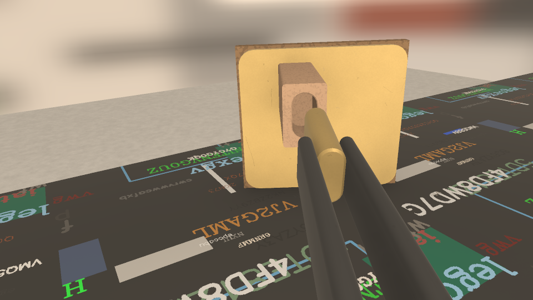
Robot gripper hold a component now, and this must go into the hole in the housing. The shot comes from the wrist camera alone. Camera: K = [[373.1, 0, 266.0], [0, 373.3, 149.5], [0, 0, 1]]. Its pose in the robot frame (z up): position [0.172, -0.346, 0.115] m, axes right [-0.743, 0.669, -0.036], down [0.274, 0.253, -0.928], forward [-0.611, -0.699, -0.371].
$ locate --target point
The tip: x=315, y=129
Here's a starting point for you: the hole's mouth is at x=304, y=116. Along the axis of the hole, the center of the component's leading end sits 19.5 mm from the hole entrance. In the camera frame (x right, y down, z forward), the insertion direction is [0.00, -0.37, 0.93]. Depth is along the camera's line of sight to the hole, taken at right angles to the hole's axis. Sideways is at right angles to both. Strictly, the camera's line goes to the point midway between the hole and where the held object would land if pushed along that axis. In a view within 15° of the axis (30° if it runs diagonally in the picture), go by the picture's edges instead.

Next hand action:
Swing the component's tail end 2° toward the viewer, pivoting on its tip. Twist it 2° anticlockwise, as seen from its tail end. Shift the component 2 mm to the left. Then slide it straight in.
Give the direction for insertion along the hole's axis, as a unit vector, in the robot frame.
[-0.67, -0.74, 0.00]
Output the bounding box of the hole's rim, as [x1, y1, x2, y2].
[292, 93, 317, 138]
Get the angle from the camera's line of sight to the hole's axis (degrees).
18°
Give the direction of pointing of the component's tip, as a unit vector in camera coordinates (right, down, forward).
[0.00, -0.41, 0.91]
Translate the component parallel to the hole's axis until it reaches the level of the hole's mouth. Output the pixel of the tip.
x=309, y=115
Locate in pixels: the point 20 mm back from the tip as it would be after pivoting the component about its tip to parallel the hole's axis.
x=322, y=148
